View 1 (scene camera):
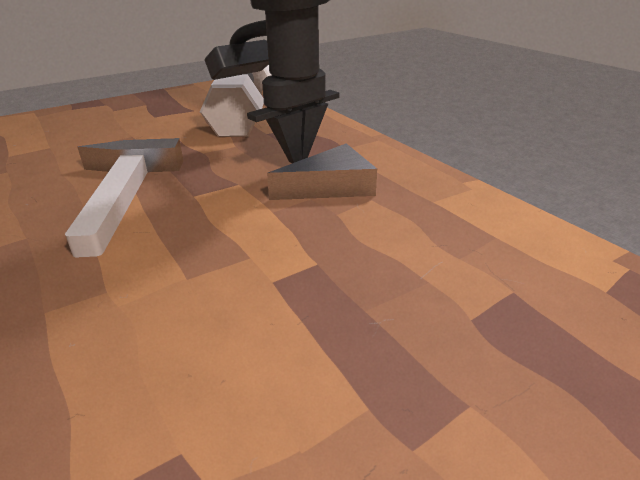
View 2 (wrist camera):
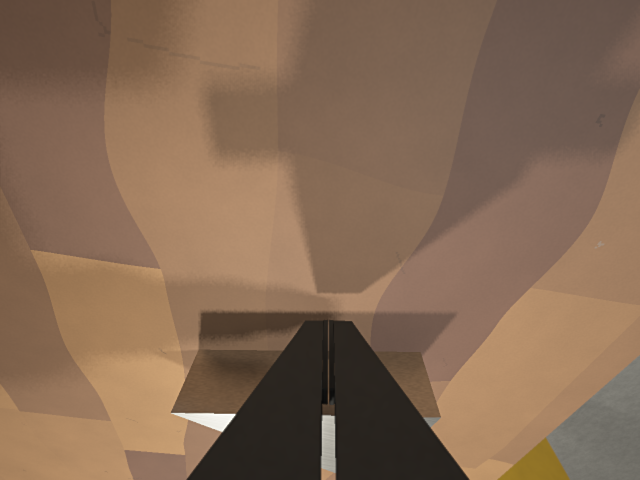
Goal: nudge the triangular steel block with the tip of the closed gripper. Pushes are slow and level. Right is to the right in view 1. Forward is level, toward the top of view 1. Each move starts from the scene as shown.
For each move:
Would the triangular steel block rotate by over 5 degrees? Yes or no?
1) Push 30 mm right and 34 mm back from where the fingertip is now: No
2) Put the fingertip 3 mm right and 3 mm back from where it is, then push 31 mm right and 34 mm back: No
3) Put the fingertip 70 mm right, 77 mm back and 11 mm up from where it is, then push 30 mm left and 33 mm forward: Yes
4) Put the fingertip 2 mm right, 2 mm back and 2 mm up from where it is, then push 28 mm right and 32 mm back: No
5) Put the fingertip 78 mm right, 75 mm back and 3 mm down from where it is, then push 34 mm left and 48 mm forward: Yes
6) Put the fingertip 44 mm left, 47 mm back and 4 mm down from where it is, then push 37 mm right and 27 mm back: Yes
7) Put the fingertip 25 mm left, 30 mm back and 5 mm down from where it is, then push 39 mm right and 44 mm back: Yes
